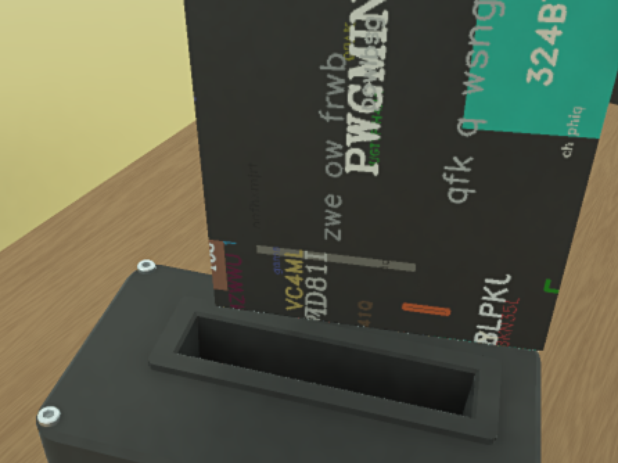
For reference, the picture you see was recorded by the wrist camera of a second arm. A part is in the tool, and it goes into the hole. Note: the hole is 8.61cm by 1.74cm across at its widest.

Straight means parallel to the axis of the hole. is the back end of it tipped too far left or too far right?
left
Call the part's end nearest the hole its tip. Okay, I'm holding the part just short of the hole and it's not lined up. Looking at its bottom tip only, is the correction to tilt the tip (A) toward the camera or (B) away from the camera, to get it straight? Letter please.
B
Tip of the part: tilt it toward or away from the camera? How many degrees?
Away, 4°
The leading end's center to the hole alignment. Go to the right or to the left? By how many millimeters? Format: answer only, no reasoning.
Left, 11.8 mm
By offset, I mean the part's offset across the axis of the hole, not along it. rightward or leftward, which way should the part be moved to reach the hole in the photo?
leftward
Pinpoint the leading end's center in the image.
(375, 311)
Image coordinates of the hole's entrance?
(325, 361)
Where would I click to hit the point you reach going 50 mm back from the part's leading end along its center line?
(388, 133)
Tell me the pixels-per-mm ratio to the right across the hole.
3.4
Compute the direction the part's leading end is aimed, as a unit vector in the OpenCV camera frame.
[0.03, 0.78, 0.63]
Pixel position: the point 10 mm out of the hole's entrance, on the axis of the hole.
(328, 336)
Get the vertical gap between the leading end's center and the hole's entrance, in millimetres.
23.2 mm
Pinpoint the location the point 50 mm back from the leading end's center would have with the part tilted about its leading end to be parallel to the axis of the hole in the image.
(404, 141)
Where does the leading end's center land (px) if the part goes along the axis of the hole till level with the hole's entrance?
(365, 371)
